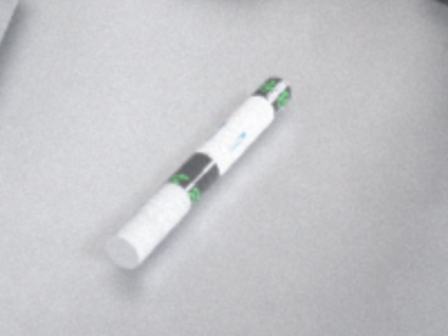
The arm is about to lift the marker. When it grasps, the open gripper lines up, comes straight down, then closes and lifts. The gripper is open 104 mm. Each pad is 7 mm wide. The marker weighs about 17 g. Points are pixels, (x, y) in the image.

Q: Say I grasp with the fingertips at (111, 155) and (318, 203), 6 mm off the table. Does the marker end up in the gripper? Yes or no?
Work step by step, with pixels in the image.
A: Way in: clear.
The fingers overlap it by 10 mm from their tips.
Width at the pads: 15 mm
Once gripped, the pads press on it head-on.
Weight: about 17 g
Center of mass: (208, 162), 8 mm horizontally from the middle of where it's gripped
The pads can hold that.
Answer: Yes
